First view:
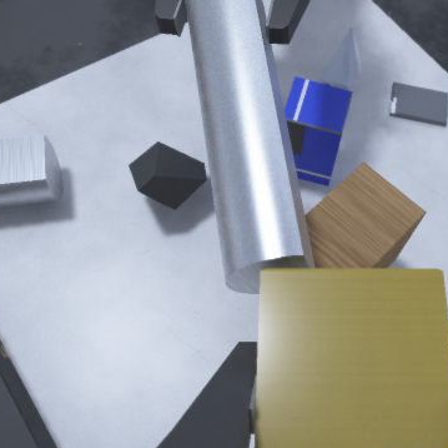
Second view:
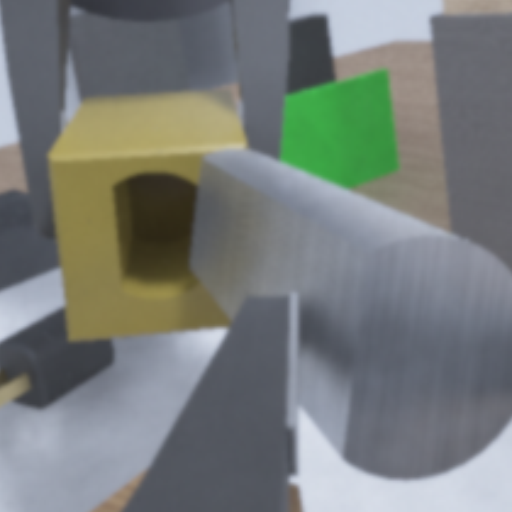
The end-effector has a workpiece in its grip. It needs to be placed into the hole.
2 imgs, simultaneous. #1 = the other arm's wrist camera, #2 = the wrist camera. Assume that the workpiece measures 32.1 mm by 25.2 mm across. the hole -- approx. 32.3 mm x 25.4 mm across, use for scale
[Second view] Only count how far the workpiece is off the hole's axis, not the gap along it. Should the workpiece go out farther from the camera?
Yes
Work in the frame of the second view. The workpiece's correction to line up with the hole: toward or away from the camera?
Away
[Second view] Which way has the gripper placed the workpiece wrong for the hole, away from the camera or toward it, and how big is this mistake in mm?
Toward the camera, 5.8 mm.
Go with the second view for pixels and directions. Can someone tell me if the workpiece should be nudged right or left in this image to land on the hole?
It should be nudged left.
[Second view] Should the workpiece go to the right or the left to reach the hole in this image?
The left
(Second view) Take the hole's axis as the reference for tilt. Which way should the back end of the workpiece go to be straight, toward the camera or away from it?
Away from the camera, by 6°.
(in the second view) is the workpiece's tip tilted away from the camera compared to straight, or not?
yes
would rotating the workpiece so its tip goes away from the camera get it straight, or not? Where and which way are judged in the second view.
no
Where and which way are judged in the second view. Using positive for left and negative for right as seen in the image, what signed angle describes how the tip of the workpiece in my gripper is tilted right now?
10°
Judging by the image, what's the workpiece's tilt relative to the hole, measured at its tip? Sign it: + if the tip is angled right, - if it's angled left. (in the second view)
-10°
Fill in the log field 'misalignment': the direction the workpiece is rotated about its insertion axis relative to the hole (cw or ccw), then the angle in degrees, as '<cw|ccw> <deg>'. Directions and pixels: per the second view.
cw 11
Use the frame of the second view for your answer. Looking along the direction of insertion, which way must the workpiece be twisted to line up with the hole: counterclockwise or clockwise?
counterclockwise
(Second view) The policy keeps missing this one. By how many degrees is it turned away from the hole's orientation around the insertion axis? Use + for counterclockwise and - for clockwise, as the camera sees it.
-11°
